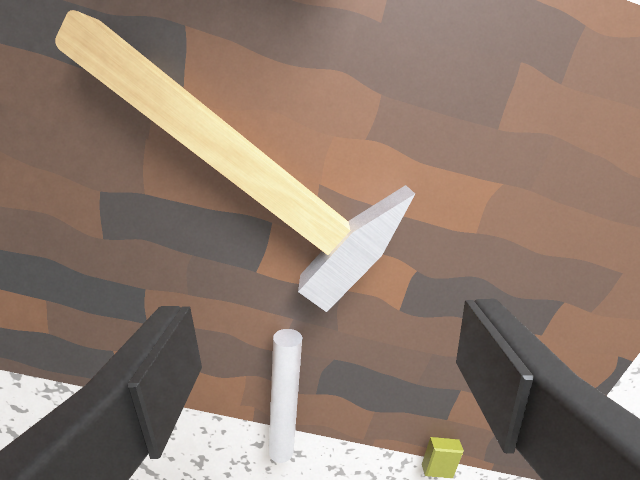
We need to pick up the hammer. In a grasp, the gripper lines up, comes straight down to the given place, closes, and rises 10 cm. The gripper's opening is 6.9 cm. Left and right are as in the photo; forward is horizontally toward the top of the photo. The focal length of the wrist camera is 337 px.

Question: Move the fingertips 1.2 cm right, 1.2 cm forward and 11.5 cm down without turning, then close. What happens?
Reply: A finger hits the hammer on the way in.
